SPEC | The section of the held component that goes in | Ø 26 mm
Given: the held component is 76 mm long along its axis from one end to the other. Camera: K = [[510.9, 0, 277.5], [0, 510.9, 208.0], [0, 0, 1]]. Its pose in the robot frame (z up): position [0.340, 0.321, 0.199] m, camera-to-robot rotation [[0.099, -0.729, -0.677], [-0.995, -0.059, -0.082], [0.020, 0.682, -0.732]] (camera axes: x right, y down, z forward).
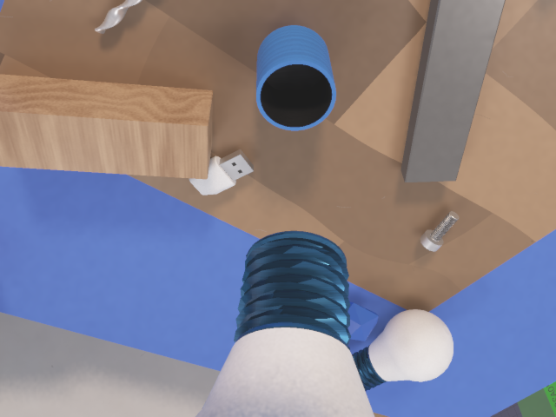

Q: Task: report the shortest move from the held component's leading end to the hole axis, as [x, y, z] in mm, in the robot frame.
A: [-3.5, -4.3, 0.0]
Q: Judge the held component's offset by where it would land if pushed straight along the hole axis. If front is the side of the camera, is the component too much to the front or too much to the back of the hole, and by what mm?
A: Too much to the front, 4.2 mm.
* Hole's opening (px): (296, 97)
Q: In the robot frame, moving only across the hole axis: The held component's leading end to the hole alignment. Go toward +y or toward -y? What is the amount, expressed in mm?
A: 4.3 mm -y
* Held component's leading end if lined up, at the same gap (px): (311, 271)
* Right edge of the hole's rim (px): (332, 94)
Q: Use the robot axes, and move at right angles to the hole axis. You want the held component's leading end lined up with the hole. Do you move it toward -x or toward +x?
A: -x
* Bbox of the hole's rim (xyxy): [260, 64, 331, 127]
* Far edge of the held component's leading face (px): (299, 287)
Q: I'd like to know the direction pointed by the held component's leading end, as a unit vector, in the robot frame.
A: [0.08, -0.08, -0.99]
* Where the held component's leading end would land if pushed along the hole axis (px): (285, 88)
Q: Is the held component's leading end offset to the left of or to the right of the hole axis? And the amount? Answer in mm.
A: 3.6 mm left
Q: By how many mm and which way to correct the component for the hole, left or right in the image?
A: 3.6 mm right
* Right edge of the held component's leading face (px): (343, 261)
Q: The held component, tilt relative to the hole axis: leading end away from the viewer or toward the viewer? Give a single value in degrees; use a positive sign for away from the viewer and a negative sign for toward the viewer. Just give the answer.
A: -4
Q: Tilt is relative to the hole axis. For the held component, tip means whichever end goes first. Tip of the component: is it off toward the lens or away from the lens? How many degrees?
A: Toward the lens, 4°
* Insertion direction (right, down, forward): [-0.02, -0.68, 0.73]
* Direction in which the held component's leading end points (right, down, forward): [0.07, -0.73, 0.68]
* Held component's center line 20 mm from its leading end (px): (292, 333)
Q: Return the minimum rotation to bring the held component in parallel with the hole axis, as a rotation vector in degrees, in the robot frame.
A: [4, 5, 0]
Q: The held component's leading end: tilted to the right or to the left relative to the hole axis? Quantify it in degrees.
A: 5 degrees right
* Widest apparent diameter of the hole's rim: 72 px
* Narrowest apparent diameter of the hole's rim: 63 px
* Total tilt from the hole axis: 7 degrees
